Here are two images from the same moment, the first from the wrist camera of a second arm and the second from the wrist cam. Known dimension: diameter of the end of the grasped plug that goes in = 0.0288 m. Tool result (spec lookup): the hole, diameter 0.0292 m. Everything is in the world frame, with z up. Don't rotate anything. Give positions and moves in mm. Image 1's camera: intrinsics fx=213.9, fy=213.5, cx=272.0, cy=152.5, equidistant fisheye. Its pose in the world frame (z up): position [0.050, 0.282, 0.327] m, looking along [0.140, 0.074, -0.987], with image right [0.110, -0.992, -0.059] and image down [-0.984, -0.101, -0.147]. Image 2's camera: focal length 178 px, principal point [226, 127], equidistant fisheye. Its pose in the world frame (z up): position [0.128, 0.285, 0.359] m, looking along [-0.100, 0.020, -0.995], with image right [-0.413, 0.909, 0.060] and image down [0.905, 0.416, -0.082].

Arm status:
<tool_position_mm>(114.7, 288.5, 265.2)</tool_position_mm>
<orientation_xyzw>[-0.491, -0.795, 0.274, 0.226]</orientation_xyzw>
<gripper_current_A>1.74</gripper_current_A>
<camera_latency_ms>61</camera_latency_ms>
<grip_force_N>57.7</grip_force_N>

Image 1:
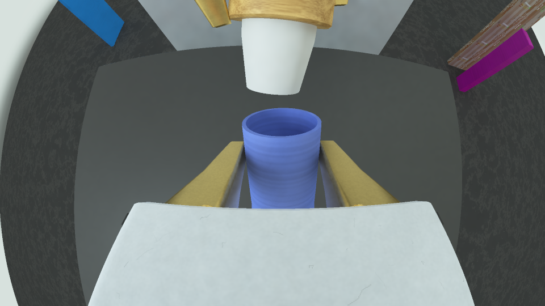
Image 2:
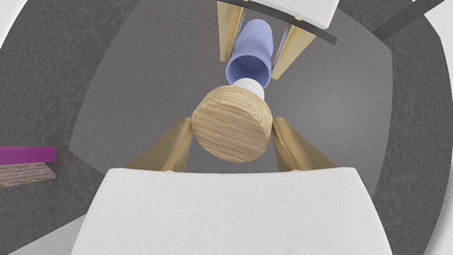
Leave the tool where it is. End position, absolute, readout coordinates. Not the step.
(114.7, 288.5, 265.2)
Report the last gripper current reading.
1.74 A
